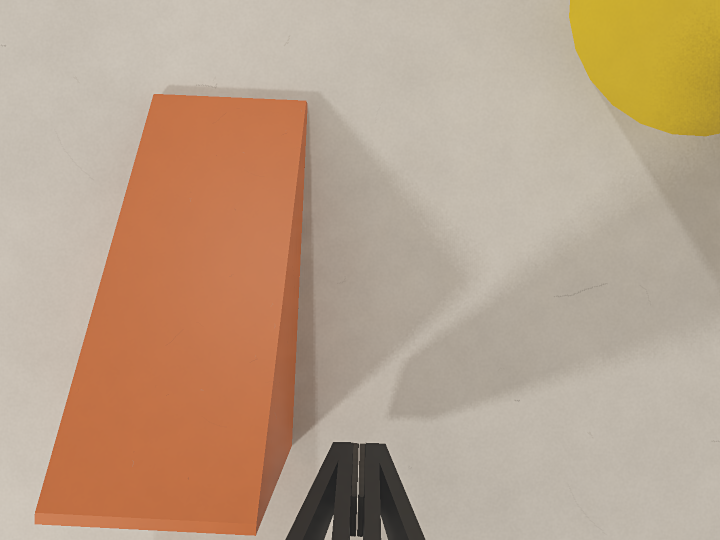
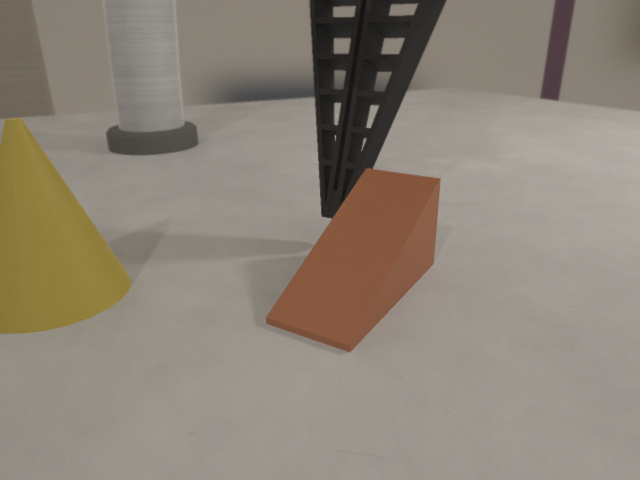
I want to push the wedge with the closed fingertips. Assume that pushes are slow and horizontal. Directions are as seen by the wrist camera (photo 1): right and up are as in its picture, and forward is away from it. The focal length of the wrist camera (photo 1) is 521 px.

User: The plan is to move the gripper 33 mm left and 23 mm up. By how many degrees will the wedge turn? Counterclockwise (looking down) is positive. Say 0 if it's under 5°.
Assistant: -30

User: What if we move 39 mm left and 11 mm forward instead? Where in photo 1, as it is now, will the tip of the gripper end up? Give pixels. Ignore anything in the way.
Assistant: [200, 445]

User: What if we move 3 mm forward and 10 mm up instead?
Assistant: [358, 414]

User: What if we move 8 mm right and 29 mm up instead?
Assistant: [391, 335]
